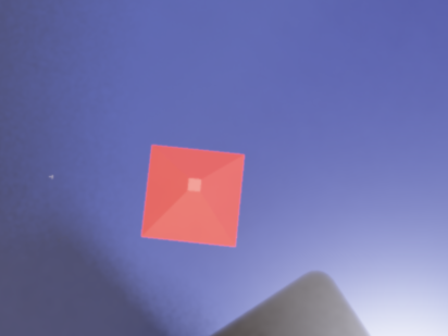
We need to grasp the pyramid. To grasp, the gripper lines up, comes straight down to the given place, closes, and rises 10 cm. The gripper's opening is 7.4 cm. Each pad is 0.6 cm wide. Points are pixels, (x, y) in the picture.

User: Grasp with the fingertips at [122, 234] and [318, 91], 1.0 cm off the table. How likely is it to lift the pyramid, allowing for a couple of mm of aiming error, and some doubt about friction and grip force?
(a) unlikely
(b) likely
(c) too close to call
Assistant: a
